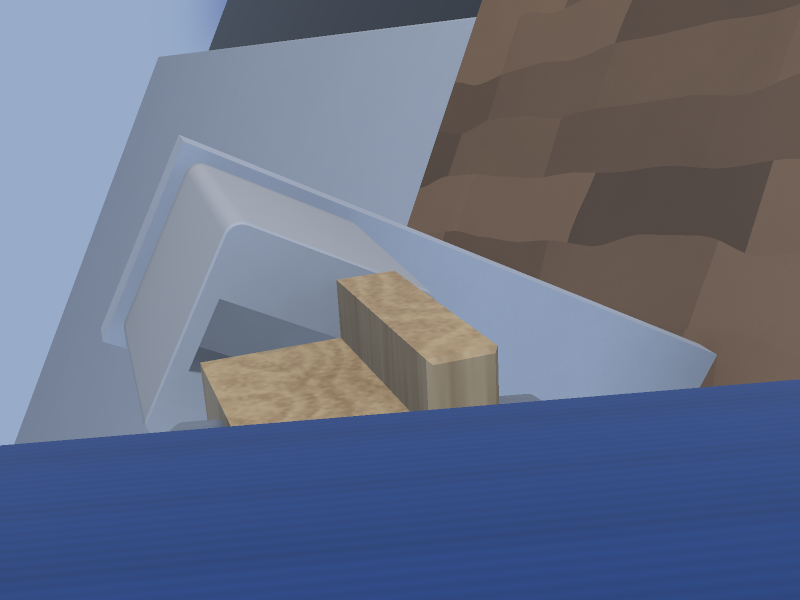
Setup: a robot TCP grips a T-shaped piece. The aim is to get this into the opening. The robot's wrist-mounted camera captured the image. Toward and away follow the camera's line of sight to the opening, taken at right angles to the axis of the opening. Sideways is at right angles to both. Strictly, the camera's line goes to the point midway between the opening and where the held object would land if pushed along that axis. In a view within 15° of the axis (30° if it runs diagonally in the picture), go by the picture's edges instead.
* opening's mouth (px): x=294, y=363
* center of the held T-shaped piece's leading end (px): x=304, y=380
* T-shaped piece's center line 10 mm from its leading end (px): x=319, y=400
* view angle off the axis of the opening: 27°
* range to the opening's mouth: 18.3 cm
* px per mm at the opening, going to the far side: 4.7
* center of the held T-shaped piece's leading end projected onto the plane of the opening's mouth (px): x=294, y=363
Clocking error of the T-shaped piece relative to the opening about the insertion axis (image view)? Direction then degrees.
CCW 28 deg
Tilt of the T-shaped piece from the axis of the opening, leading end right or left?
left
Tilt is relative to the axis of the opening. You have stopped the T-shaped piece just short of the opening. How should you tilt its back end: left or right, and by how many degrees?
Left, 2°
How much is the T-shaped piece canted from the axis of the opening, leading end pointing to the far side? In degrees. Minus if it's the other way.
2
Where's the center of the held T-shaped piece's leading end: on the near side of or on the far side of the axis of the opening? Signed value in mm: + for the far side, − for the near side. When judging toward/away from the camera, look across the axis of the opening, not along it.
0
